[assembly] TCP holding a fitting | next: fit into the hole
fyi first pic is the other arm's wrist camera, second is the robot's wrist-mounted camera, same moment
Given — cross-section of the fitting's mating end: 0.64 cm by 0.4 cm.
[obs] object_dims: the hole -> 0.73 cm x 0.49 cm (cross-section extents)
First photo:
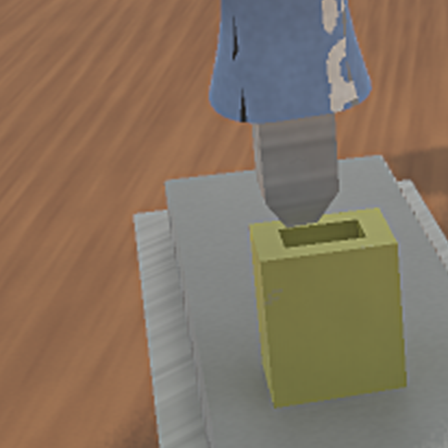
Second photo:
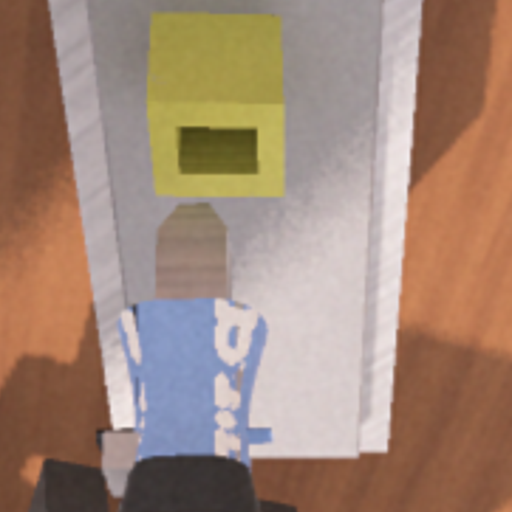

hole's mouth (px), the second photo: (217, 151)
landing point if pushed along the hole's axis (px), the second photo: (195, 188)
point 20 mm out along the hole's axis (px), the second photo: (216, 297)
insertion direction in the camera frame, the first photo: [0.02, 0.95, 0.31]
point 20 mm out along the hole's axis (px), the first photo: (304, 18)
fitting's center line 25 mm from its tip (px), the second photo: (191, 446)
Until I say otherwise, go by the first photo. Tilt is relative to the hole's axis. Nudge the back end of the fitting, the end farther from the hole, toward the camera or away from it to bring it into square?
Away from it
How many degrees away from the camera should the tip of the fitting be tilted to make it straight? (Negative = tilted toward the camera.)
-14°
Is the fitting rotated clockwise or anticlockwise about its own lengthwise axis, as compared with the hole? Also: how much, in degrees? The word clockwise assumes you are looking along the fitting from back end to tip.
anticlockwise, 3 deg
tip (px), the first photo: (300, 220)
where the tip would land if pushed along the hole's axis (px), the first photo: (303, 252)
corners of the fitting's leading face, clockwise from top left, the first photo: (283, 217), (313, 212), (317, 222), (286, 228)
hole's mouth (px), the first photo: (321, 233)
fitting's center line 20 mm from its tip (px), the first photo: (285, 17)
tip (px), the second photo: (195, 209)
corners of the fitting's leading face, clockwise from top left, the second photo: (179, 203), (209, 203), (211, 215), (181, 215)
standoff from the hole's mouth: 3 mm
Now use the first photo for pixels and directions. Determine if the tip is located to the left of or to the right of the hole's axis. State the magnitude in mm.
left, 2 mm
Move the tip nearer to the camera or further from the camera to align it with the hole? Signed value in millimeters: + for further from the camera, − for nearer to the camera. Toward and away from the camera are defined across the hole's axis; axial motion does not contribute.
4
